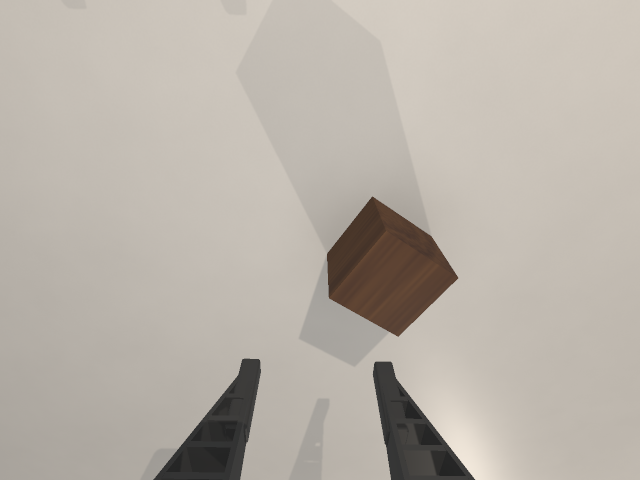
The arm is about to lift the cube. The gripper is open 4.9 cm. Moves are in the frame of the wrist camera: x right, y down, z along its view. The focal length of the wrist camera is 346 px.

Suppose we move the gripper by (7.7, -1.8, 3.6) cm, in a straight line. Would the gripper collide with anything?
Yes.

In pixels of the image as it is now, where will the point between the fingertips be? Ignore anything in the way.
(461, 308)

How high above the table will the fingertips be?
2.1 cm

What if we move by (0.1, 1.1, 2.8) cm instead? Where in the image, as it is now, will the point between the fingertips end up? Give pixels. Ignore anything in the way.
(319, 368)
